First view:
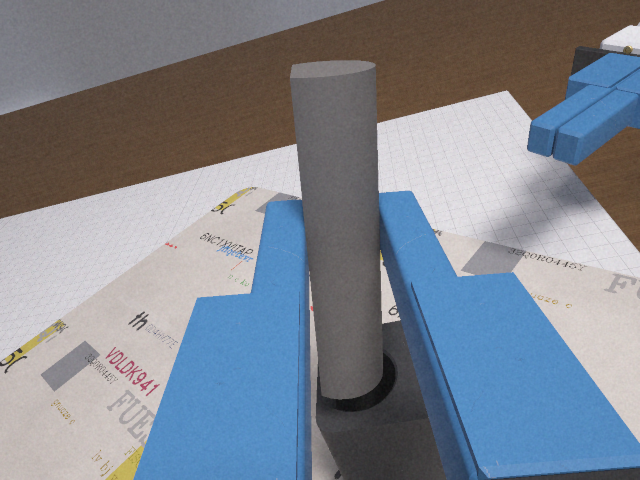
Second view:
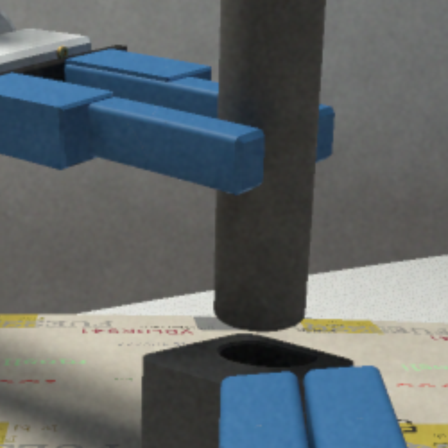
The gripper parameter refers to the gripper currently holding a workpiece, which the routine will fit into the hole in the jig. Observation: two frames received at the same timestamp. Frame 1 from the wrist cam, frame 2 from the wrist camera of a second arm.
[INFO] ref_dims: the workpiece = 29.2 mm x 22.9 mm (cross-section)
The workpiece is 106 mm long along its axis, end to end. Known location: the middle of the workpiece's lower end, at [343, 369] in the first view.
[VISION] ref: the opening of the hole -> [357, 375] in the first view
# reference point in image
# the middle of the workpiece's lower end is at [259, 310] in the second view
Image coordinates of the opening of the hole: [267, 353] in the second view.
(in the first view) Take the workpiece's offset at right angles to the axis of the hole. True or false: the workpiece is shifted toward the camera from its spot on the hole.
True
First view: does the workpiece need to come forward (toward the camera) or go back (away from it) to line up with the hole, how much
back, 5.4 mm
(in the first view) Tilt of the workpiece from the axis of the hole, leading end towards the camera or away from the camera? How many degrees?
towards, 5.0°
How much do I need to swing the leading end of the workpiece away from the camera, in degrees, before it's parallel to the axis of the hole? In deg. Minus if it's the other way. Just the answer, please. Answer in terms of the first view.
5.0
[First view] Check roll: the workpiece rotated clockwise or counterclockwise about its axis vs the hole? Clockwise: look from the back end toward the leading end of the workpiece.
counterclockwise
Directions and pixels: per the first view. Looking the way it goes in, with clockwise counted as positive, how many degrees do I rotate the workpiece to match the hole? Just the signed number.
+4.5
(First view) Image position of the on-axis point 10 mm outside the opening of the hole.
[350, 359]
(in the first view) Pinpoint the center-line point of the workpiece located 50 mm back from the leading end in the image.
[334, 250]
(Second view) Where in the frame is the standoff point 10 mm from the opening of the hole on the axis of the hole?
[269, 322]
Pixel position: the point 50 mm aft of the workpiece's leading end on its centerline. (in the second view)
[266, 160]
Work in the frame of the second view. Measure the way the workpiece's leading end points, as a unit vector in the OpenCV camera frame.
[-0.04, 0.82, 0.57]
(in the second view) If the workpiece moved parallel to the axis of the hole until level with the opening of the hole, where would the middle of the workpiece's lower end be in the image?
[257, 347]
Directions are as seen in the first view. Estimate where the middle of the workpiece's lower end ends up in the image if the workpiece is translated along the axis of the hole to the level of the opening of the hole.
[351, 390]
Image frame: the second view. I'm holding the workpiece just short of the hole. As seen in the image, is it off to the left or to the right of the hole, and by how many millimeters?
To the left, 3.3 mm
